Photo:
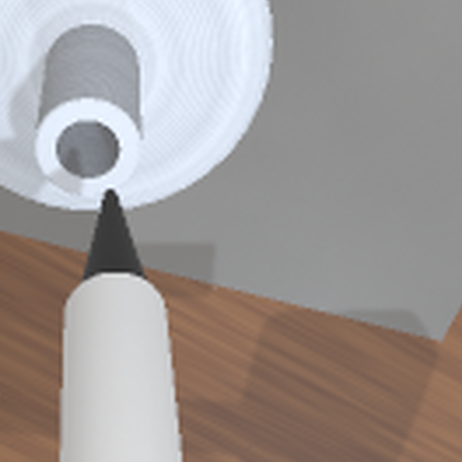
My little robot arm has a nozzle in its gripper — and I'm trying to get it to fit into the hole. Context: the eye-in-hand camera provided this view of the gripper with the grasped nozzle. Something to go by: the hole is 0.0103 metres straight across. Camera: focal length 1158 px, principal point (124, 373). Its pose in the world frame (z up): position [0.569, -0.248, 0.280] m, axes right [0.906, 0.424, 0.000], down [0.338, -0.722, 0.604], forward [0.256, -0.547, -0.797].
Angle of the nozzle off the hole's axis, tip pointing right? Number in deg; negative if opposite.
-1
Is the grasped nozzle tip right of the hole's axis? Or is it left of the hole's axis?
Right
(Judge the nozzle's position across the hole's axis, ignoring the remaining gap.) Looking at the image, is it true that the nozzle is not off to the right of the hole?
No
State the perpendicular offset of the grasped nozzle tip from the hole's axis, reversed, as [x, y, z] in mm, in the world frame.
[-1.5, -6.0, 0.0]
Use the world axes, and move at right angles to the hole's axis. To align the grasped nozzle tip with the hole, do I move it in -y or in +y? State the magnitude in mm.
-y, 6 mm
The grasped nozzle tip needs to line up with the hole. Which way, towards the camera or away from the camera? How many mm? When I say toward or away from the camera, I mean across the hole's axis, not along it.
Away, 5 mm
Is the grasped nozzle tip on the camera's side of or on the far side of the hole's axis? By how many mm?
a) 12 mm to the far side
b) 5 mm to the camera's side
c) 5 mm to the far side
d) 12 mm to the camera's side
b
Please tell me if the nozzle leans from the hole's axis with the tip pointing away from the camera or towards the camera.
Away
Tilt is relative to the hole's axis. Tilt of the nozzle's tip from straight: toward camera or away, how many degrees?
Away, 2°
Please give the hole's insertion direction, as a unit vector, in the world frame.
[0.00, 0.00, -1.00]
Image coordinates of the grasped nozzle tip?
(110, 194)
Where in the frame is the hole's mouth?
(87, 149)
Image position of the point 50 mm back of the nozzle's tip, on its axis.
(118, 404)
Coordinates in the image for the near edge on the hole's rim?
(88, 120)
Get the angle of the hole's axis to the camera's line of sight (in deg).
26 degrees
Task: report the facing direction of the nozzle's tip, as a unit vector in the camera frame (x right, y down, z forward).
[-0.03, -0.57, 0.82]
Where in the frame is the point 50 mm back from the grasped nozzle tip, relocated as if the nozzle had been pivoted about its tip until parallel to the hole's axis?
(106, 419)
